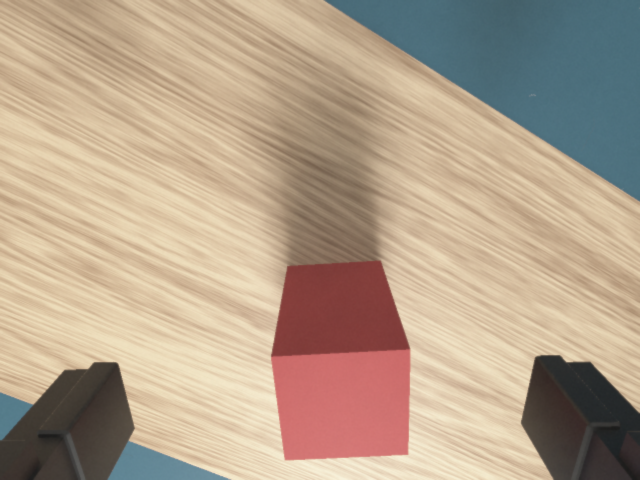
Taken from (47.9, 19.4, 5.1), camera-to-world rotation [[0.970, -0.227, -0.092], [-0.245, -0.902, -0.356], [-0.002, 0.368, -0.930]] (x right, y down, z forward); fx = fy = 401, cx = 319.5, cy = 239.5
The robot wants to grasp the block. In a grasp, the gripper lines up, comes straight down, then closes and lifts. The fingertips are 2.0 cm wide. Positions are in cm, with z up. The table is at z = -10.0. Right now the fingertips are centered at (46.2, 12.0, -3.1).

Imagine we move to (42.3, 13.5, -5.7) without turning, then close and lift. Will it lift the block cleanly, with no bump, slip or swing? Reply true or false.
false

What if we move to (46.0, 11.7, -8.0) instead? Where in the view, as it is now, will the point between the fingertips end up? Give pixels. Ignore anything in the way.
(320, 305)

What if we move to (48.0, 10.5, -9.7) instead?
(374, 301)

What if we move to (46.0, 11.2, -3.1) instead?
(326, 419)

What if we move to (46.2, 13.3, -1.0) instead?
(312, 423)

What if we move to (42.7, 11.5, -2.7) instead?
(201, 446)

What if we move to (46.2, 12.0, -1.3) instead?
(327, 453)

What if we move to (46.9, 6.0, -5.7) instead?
(380, 463)

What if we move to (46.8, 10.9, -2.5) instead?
(359, 439)
